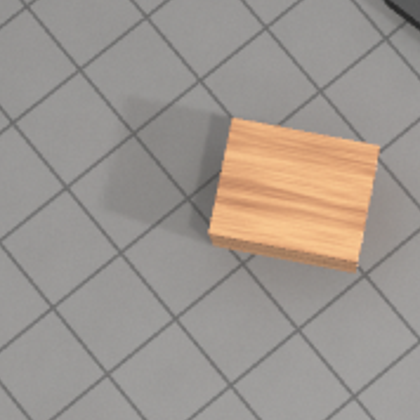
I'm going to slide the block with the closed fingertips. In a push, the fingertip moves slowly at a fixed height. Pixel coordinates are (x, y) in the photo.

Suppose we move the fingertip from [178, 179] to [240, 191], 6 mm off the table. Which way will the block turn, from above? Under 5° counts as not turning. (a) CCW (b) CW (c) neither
c
